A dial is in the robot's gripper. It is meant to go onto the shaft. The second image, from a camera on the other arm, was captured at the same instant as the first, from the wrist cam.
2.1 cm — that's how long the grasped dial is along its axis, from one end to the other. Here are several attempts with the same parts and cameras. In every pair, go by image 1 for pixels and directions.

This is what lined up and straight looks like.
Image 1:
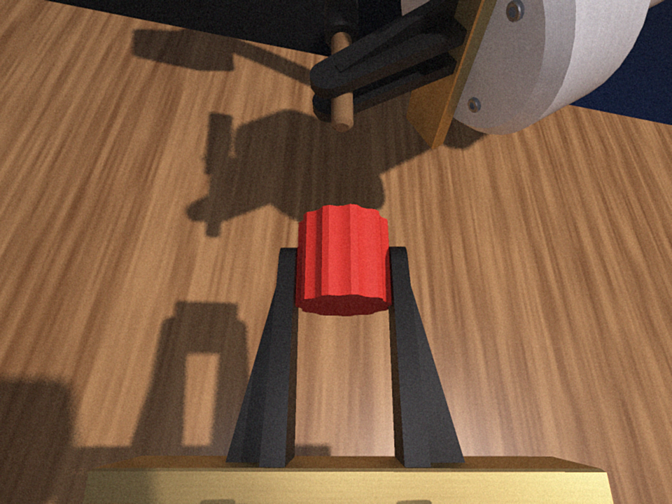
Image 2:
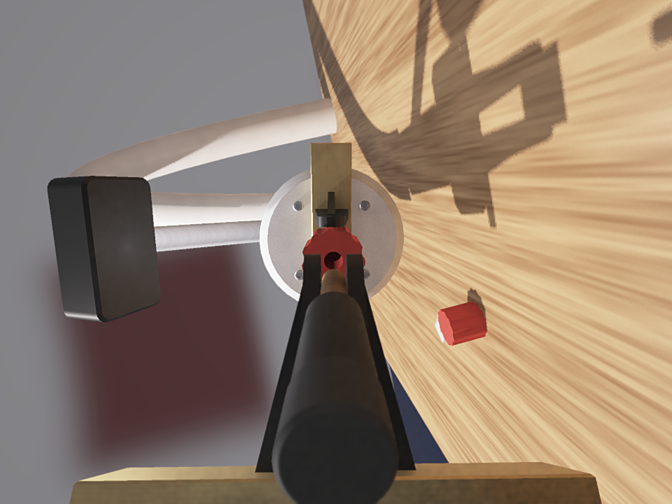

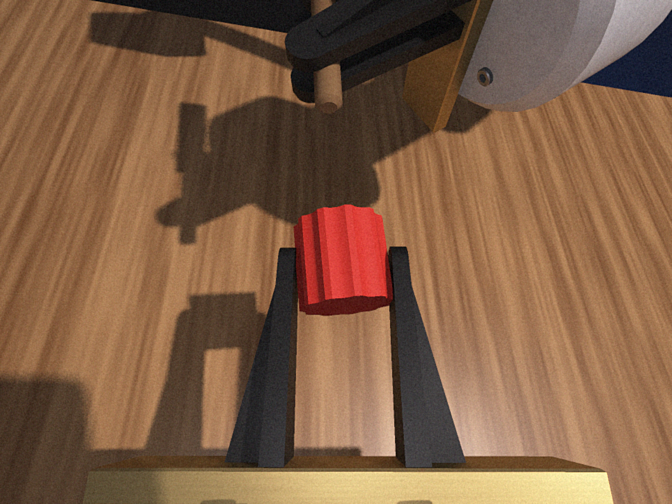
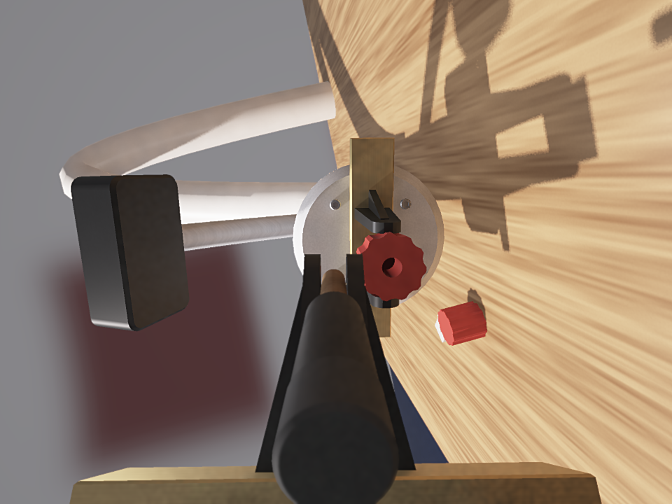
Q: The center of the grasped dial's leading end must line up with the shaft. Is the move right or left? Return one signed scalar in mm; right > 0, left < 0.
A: -1
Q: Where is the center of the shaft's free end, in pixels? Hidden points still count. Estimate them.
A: (328,108)

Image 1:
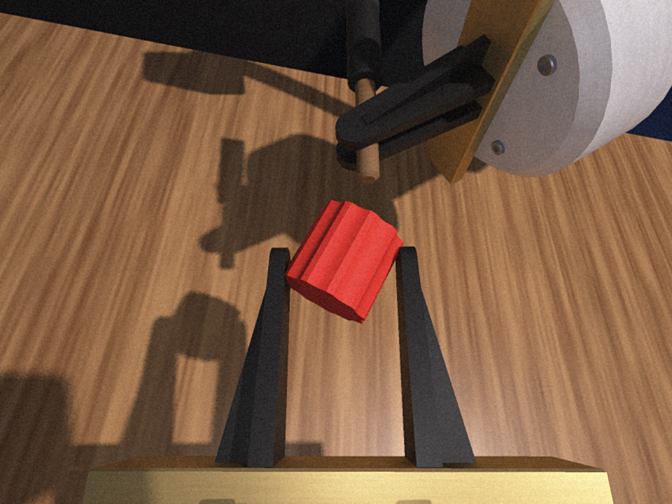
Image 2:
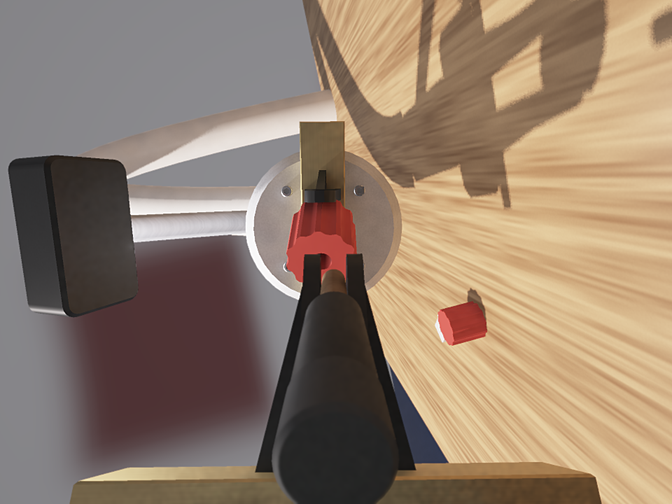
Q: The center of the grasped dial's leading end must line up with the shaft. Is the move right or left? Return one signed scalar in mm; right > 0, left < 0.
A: 2
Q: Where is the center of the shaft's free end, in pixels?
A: (368,179)

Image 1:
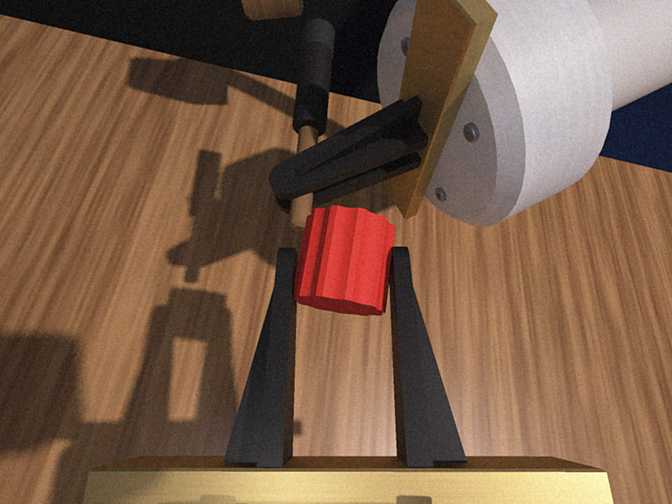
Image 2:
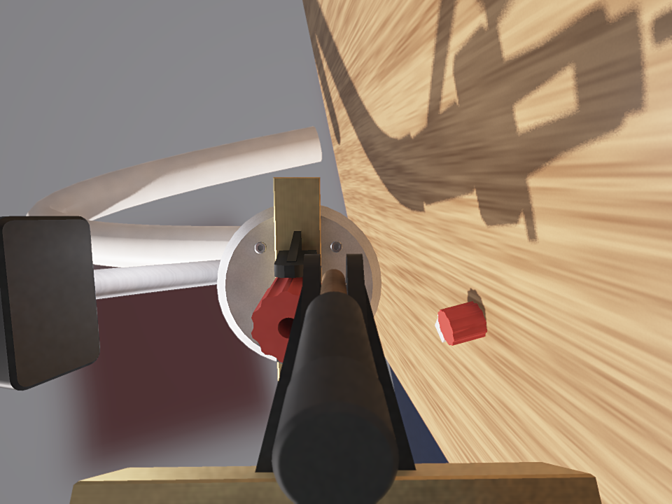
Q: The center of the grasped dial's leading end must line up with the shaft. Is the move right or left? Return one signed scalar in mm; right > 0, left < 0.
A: -14
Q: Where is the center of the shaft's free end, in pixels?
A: (298,228)

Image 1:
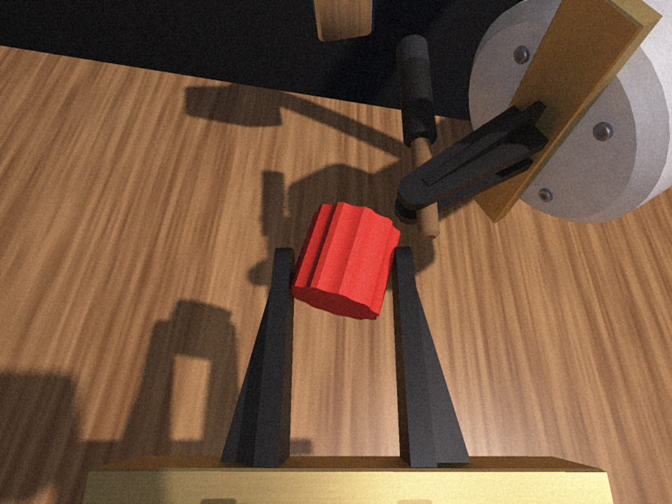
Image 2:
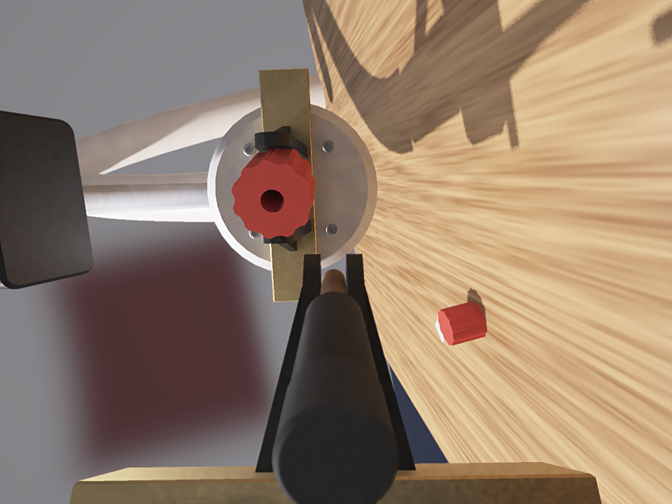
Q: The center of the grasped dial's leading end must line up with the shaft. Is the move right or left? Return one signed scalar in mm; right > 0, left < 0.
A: 19
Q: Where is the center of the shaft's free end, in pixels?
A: (429,237)

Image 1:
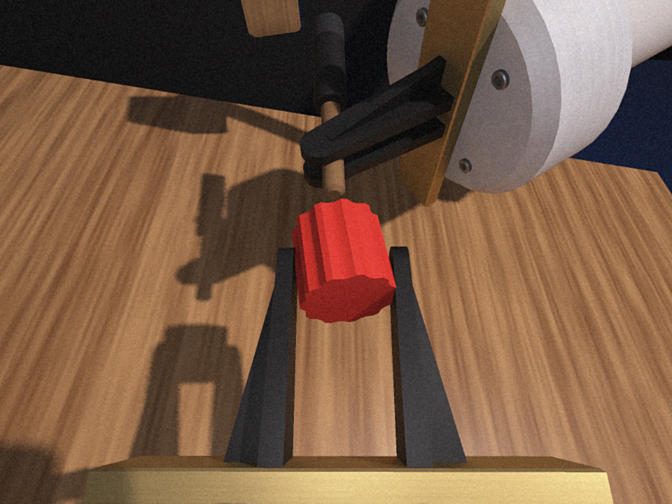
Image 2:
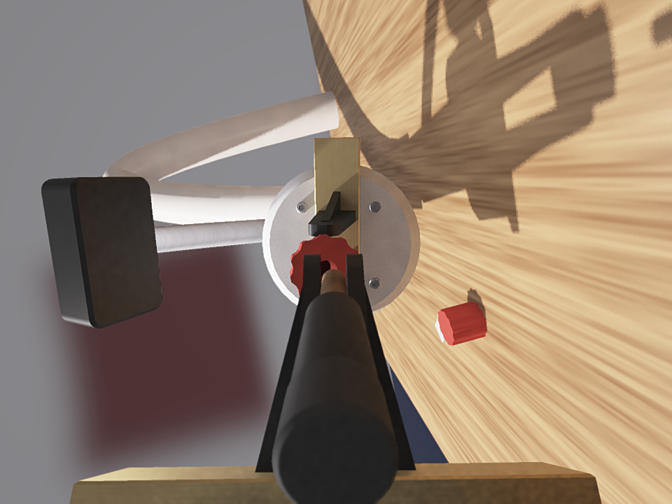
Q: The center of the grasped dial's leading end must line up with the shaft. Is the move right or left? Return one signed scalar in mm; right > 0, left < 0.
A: 0
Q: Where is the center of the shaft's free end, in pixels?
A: (333,194)
